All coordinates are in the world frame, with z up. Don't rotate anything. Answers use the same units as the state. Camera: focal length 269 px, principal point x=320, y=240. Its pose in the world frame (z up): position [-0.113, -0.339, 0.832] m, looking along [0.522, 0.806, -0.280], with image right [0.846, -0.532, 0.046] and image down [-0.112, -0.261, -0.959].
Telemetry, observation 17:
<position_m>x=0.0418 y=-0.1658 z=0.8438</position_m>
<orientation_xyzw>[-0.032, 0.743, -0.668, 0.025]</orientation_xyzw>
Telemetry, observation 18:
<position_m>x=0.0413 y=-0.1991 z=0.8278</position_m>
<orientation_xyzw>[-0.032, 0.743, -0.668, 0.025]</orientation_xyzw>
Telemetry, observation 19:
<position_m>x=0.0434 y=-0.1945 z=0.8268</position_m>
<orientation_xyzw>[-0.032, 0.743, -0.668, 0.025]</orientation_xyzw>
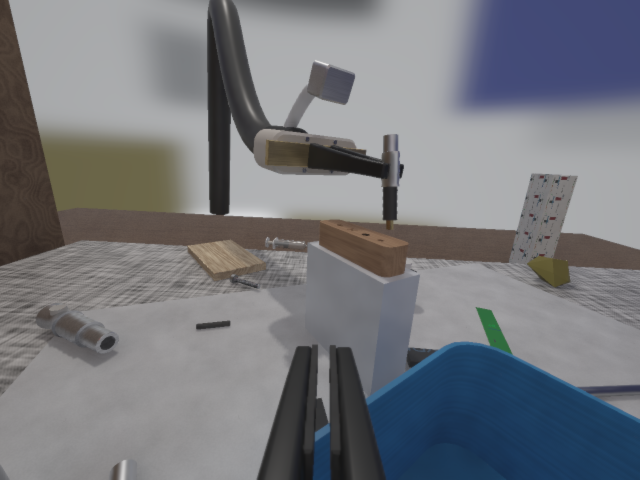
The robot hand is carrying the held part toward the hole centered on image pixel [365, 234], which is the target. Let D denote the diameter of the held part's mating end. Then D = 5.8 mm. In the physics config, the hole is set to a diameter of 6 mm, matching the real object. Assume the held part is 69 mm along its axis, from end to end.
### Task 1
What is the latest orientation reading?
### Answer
[-0.032, 0.743, -0.668, 0.025]

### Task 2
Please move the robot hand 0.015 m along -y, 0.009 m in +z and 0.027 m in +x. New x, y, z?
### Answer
x=0.0704 y=-0.2095 z=0.8358
